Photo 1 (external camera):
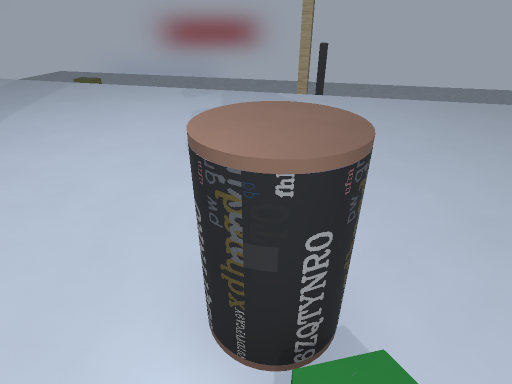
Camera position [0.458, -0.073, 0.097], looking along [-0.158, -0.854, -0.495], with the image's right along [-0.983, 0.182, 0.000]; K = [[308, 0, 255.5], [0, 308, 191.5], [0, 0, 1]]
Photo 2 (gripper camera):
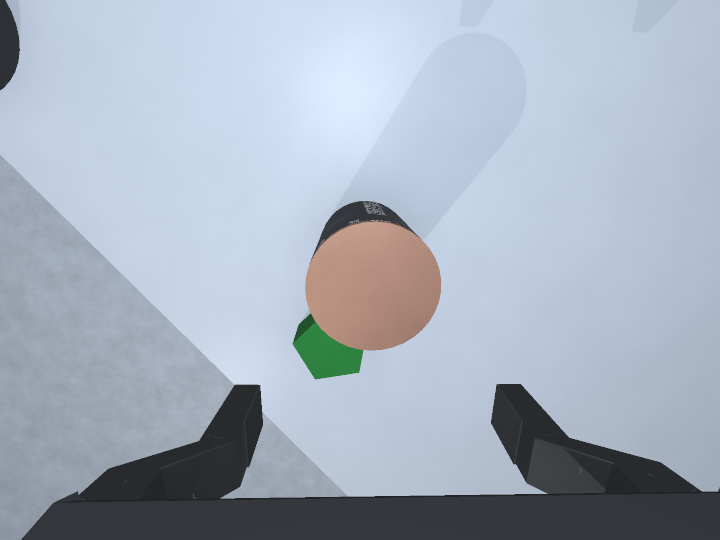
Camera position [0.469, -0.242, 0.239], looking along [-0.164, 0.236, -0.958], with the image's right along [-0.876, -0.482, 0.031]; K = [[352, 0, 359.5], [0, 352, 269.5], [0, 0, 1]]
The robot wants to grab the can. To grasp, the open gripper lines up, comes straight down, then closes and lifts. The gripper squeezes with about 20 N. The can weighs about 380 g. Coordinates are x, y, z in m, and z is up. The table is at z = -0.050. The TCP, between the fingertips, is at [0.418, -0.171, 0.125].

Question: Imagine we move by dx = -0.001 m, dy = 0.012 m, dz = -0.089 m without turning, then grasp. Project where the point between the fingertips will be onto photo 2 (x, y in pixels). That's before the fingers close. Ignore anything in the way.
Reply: [359, 328]

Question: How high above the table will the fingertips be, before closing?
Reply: 0.086 m

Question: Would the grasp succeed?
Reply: No.

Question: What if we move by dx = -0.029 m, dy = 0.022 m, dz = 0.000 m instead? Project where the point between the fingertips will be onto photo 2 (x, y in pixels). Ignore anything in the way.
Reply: [412, 472]

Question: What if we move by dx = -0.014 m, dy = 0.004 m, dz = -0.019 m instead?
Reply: [397, 394]

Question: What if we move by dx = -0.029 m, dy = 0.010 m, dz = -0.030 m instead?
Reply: [416, 402]

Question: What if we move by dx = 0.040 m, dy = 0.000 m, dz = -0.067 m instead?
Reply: [305, 296]
